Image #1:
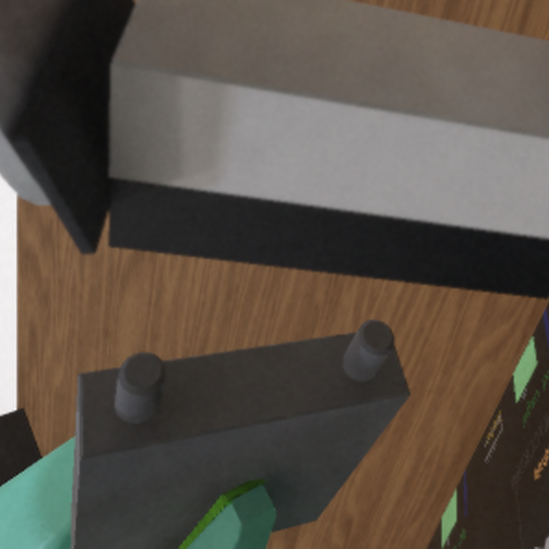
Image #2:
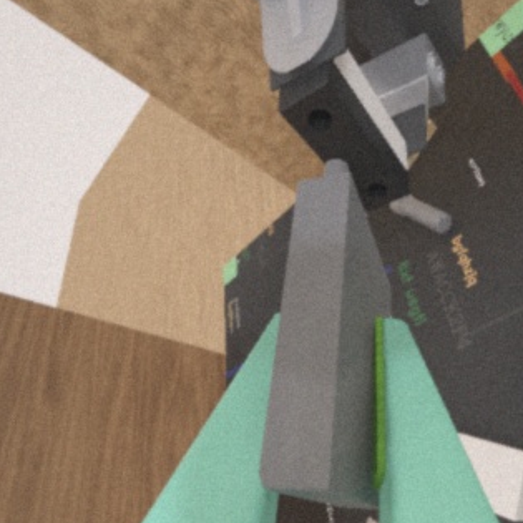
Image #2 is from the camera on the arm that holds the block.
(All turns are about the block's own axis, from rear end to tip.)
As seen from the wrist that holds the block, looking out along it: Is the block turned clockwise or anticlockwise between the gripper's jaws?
anticlockwise
